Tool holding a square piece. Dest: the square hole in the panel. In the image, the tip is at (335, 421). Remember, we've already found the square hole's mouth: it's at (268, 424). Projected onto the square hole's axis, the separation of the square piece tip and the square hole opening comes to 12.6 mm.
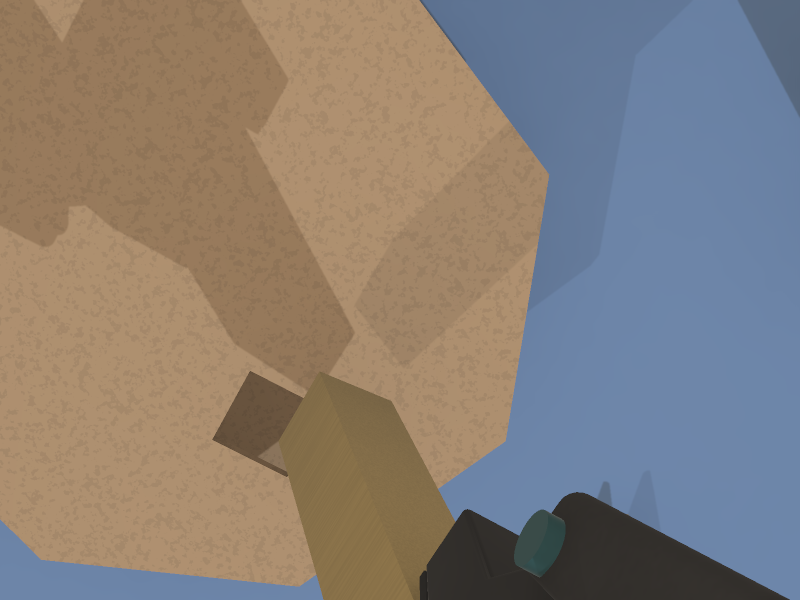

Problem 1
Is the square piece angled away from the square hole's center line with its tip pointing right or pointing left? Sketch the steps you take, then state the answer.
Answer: Tip at (335, 421)
30 mm back along its center line: (383, 539)
If it were straight, that would be at (319, 518)
The difference has a component of 68.0 px right
At about 7.97 px/mm, that's 68.0 / 7.97 = 8.5 mm
Its tail end leans asin(8.5 / 30) = 16° that way, so its tip points left
=> left

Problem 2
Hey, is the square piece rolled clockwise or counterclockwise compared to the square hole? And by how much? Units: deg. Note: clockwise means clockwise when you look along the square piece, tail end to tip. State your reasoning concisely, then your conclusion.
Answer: Across its tip, its midline runs from (315, 454) to (356, 386)
Matched to the square hole, that would run from (315, 455) to (355, 386)
So it's rolled about 1° clockwise
=> 1 deg clockwise

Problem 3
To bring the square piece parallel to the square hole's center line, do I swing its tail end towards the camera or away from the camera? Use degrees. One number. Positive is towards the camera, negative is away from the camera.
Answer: 3

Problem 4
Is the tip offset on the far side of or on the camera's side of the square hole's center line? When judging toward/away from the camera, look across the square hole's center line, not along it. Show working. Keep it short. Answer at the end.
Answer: Tip at (335, 421), square hole at (268, 424)
Gap along the axis ≈ 12.6 mm
Pushed straight in, it lands at (340, 390)
Its miss has a component of 50.2 px towards the camera
Scale that way ≈ 5.51 px/mm
Offset = 50.2 / 5.51 = 9.1 mm
=> camera's side
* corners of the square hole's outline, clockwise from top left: (250, 370), (326, 409), (287, 477), (212, 439)
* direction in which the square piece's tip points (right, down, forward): [-0.26, -0.39, 0.88]
